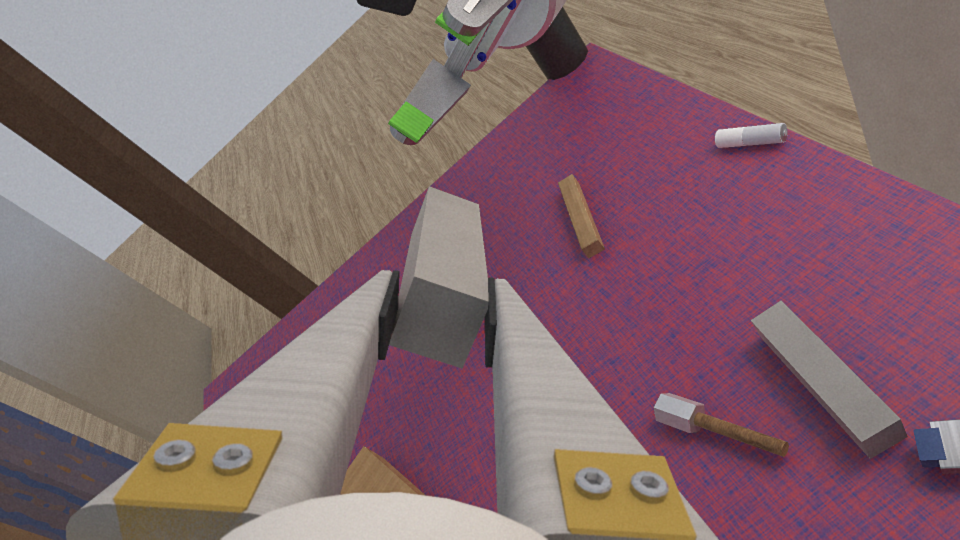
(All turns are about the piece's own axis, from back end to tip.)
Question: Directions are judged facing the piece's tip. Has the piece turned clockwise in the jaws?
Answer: no
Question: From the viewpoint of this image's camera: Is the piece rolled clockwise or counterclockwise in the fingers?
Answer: clockwise
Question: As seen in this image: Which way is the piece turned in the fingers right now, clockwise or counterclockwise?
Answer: clockwise
